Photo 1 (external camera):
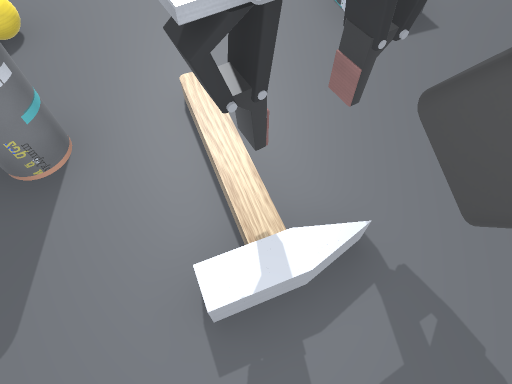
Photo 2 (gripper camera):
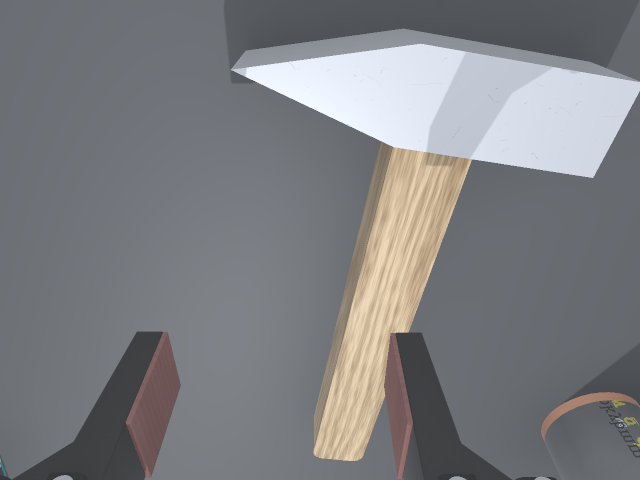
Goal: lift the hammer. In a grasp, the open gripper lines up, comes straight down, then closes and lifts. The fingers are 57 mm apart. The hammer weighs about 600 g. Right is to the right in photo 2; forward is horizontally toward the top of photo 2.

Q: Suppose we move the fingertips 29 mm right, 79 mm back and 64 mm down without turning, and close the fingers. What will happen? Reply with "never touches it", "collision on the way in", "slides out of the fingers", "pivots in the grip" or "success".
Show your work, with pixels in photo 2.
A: Open fingertips: (299, 371) and (416, 371)
Their height above the table: 6 mm
Way in: clear.
The fingers overlap it by 16 mm from their tips.
Width at the pads: 28 mm
Once gripped, the pads press on it about 5° from head-on.
Weight: about 600 g
Center of mass: (445, 124), 127 mm horizontally from the middle of where it's gripped
That's more twist than the pads can resist.
Answer: pivots in the grip

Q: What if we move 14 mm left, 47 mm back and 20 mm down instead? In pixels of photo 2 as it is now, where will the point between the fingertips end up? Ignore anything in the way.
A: (251, 407)

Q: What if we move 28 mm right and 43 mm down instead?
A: (370, 265)

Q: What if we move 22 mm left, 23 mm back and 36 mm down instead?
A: (229, 327)

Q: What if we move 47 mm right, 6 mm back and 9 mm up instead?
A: (459, 402)
